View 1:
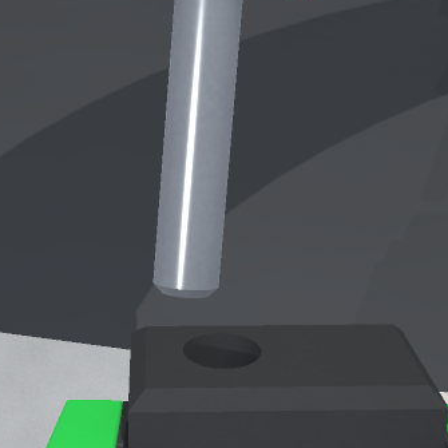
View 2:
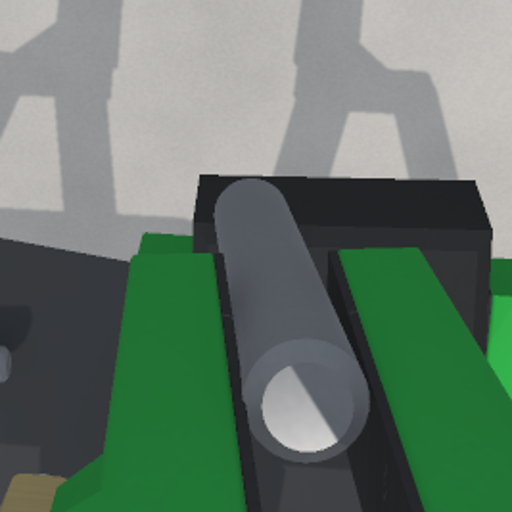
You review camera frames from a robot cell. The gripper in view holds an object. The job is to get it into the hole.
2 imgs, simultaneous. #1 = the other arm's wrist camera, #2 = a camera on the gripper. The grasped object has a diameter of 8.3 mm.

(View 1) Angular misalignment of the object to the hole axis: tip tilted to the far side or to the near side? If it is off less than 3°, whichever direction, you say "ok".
near side
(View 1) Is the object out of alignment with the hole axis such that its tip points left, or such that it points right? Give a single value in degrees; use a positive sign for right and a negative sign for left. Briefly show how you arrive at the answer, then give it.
Tip at (185, 293)
30 mm back along its center line: (204, 54)
If it were straight, that would be at (187, 55)
The difference has a component of 15.8 px right
At about 8.37 px/mm, that's 15.8 / 8.37 = 1.9 mm
Its rear end leans asin(1.9 / 30) = 4° that way, so its tip points left
Answer: -4
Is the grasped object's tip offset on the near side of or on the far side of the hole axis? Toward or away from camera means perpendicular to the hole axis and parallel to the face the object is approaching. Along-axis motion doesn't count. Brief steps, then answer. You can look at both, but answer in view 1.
View 1: tip at (185, 293), hole at (222, 350)
View 2: tip at (250, 213), hole at (284, 298)
Let g be the gap along the axis, d the offset away from view 1's camera, and s the offset to the right in view 1
s ≈ -4.6 mm
In view 1 it looks 7.0 mm out along the axis: 0.89 g + 0.45 d + 0.01 s = 7.0
In view 2 it looks -9.3 mm out along the axis: 0.48 g - 0.88 d + 0.07 s = -9.3
Solving: g = 2.2 mm, d = 11.4 mm
Answer: far side
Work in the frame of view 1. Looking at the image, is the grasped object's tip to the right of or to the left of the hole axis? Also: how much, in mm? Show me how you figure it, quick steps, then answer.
Tip at (185, 293), hole at (222, 350)
Gap along the axis ≈ 2.1 mm
Pushed straight in, it lands at (185, 309)
Its miss has a component of 37.7 px left
Scale that way ≈ 8.22 px/mm
Offset = 37.7 / 8.22 = 4.6 mm
Answer: left, 4.6 mm
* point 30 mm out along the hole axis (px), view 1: (228, 92)
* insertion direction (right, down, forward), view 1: [-0.01, 0.94, 0.34]
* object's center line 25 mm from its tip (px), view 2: (266, 266)
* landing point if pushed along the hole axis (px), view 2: (251, 205)
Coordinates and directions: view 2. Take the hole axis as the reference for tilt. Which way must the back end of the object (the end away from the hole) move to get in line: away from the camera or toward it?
Away from the camera
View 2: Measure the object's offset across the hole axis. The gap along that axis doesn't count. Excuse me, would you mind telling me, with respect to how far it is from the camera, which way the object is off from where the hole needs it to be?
Too near the camera
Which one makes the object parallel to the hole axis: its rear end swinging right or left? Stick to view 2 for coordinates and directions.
left
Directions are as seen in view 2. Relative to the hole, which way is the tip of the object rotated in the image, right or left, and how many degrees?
Left, 4 degrees
